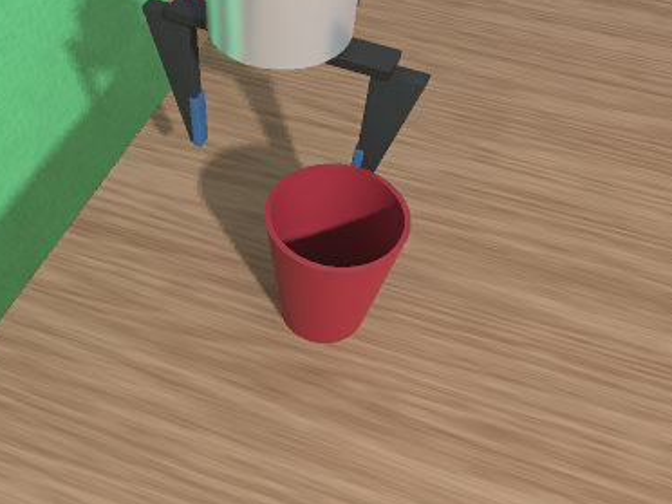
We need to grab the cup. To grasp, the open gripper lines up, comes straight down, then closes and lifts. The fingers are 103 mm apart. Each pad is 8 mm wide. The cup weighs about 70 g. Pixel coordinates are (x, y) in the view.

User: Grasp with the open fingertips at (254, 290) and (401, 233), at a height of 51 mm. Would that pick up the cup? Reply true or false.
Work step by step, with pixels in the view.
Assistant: Way in: clear.
The fingers overlap it by 41 mm from their tips.
Width at the pads: 79 mm
Once gripped, the pads press on it about 10° from head-on.
Weight: about 70 g
Center of mass: (328, 268), 3 mm horizontally from the middle of where it's gripped
The pads can hold that.
Answer: true
